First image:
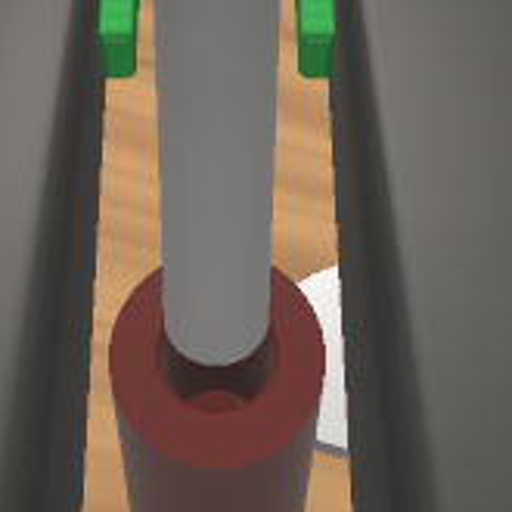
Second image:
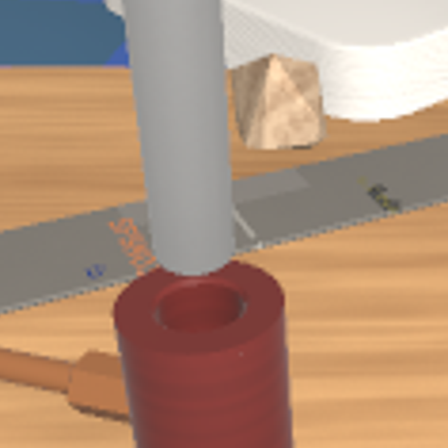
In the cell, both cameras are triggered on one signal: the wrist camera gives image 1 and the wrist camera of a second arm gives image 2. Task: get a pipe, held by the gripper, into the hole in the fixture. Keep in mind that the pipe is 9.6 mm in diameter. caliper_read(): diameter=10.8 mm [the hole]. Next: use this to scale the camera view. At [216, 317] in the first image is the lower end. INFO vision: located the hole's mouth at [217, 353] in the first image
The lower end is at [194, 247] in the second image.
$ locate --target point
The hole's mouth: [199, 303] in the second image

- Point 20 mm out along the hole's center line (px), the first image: [217, 260]
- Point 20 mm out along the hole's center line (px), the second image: [183, 159]
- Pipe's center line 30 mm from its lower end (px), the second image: [175, 29]
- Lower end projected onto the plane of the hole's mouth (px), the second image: [200, 303]
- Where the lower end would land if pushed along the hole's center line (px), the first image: [216, 353]

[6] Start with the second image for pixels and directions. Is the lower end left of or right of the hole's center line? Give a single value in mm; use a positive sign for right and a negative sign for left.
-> +0.1

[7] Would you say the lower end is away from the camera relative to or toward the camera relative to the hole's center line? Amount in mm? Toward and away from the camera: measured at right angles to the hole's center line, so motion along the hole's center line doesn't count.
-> 0.0 mm

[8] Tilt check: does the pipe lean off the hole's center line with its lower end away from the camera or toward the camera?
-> Away

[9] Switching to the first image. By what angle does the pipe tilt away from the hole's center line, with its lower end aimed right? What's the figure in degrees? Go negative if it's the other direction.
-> 0
